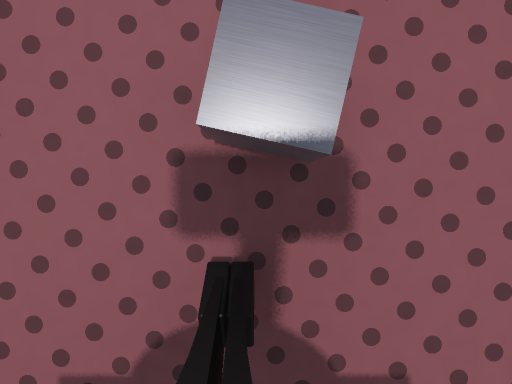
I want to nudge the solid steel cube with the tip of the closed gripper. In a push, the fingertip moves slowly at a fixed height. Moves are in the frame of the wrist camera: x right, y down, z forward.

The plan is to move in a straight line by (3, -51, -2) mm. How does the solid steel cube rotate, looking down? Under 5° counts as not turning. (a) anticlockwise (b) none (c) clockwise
c
